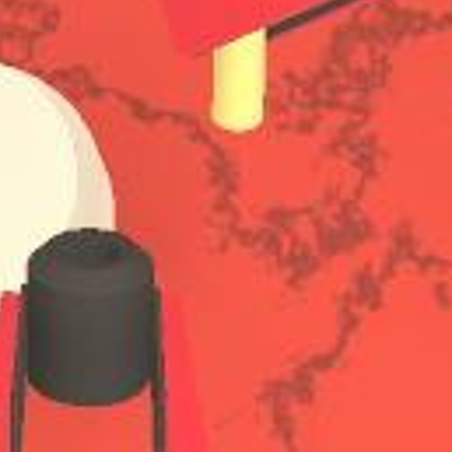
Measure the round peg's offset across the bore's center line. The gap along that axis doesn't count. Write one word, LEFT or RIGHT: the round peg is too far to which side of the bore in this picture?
RIGHT

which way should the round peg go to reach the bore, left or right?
left

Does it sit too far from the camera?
No.
